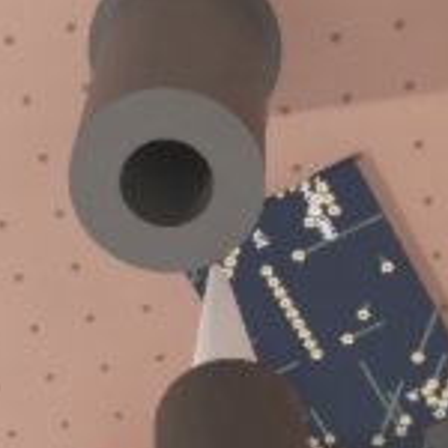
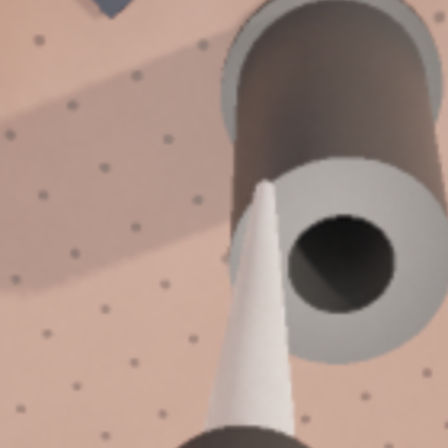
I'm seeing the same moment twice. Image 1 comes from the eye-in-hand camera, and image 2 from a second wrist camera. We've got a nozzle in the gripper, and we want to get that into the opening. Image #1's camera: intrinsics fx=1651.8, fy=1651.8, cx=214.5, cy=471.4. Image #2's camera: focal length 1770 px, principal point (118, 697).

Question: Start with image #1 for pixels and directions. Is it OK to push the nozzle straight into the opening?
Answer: Not yet. Tilt the nozzle's tail end 2 deg to the left and 8 deg further from the camera, pivoting on its leading end. Move the nozzle 6.9 mm to the left and 9.9 mm nearer to the camera. Then push it straight in.
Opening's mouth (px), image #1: (166, 183)
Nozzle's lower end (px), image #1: (217, 271)
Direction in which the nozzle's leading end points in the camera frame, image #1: [-0.03, -0.44, 0.90]
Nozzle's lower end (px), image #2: (264, 189)
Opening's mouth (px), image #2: (341, 265)
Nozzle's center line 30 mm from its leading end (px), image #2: (252, 377)
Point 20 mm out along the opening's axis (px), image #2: (347, 362)
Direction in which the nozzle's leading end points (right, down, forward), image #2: [0.09, -0.74, 0.66]
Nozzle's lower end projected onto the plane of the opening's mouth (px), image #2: (264, 182)
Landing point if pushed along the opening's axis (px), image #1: (217, 265)
